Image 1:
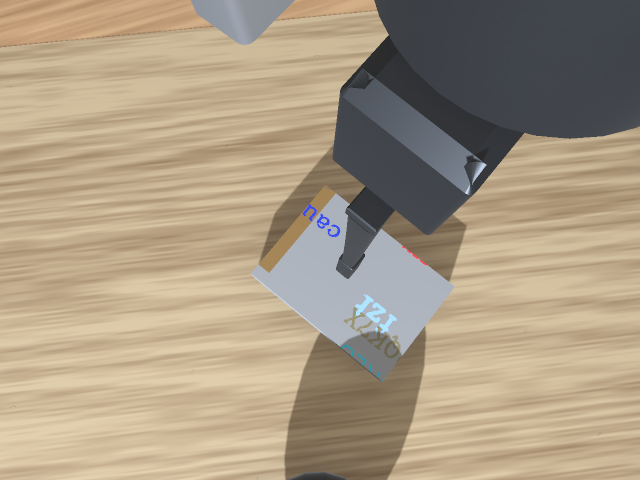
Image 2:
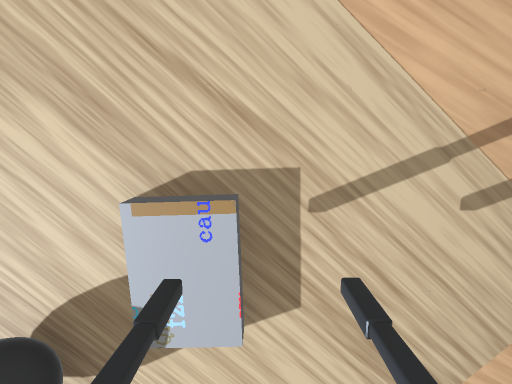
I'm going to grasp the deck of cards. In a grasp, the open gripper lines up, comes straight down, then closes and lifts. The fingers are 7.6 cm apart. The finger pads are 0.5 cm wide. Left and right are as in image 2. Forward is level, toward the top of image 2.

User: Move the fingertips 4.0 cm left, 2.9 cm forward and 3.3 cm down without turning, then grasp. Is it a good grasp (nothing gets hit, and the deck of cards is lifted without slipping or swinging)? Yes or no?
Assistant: Yes

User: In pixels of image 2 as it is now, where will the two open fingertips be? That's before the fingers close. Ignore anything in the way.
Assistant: (129, 211) and (257, 210)

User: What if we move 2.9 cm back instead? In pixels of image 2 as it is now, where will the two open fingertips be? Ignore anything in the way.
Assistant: (185, 339) and (337, 339)

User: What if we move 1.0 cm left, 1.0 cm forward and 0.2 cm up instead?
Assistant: (159, 268) and (321, 267)

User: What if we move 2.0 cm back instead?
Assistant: (184, 323) and (338, 323)
